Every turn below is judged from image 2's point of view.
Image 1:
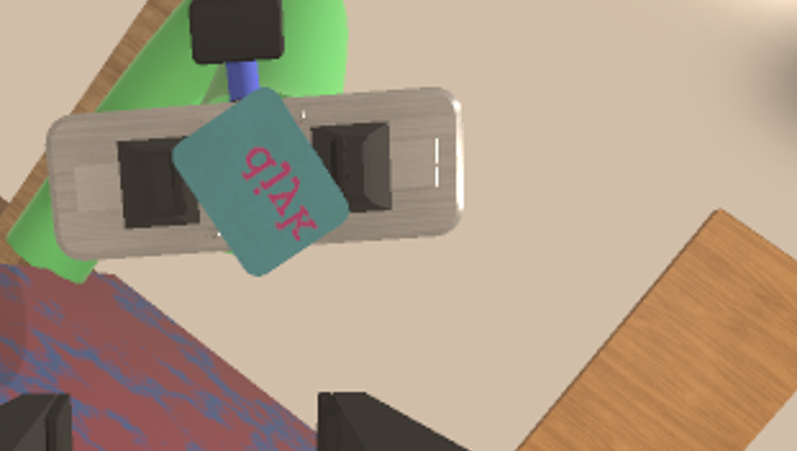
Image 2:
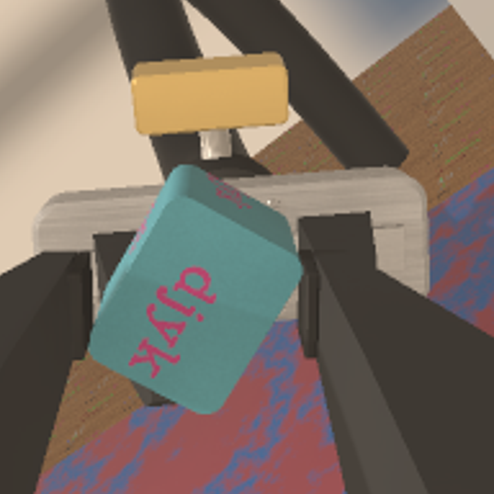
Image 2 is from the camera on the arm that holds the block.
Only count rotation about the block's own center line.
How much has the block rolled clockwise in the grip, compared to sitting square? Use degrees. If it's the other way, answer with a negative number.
+30
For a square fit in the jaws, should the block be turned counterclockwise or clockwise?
counterclockwise
